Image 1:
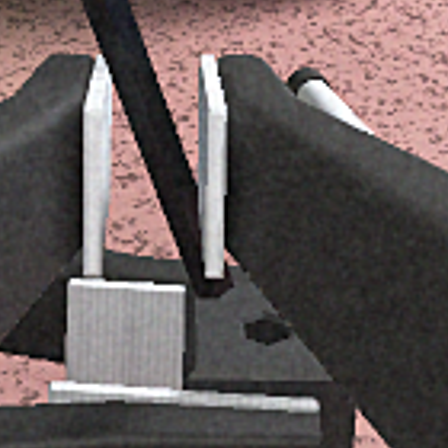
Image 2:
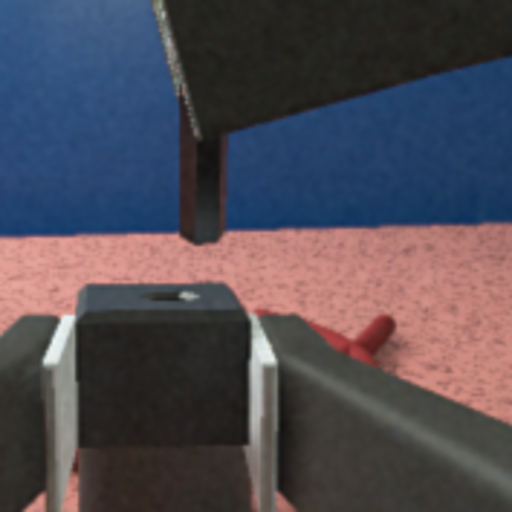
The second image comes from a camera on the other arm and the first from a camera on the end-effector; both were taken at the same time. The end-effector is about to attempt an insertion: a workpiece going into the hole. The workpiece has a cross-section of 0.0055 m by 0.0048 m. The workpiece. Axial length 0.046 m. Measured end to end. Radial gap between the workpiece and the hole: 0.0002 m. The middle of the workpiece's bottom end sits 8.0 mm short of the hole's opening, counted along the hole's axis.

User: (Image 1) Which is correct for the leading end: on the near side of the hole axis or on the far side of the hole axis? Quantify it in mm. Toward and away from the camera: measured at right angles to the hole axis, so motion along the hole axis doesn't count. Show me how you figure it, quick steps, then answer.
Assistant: Image 1: leading end at (214, 288), hole at (265, 327)
Image 2: leading end at (202, 236), hole at (168, 296)
Let g be the gap along the axis, d the offset away from image 1's camera, and s the offset to the right in image 1
s ≈ -6.4 mm
In image 1 it looks 4.3 mm out along the axis: 0.82 g + 0.57 d + 0.01 s = 4.3
In image 2 it looks 3.8 mm across the axis (right is positive): -1.0 d + 0.01 s = 3.8
Solving: g = 8.0 mm, d = -3.9 mm
So: Near side, 3.9 mm
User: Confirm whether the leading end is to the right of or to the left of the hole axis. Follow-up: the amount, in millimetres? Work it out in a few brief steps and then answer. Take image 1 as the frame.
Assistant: Leading end at (214, 288), hole at (265, 327)
Gap along the axis ≈ 8.0 mm
Pushed straight in, it lands at (212, 343)
Its miss has a component of 52.0 px left
Scale that way ≈ 8.15 px/mm
Offset = 52.0 / 8.15 = 6.4 mm
So: Left, 6.4 mm
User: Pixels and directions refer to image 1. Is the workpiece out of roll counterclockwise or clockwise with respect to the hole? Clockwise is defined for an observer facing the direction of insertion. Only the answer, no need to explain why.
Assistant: Counterclockwise
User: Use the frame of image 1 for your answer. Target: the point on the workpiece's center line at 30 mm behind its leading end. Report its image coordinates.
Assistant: (131, 70)
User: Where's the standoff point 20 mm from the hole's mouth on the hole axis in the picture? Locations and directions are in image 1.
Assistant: (273, 187)
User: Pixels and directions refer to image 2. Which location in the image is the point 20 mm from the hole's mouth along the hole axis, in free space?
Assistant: (168, 127)
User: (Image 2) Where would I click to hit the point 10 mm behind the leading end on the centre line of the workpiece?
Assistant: (203, 155)
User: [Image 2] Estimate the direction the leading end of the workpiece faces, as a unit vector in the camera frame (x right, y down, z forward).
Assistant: [0.01, 0.83, 0.55]
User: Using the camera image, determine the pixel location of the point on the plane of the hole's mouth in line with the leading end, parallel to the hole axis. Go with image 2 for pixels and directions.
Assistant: (201, 305)
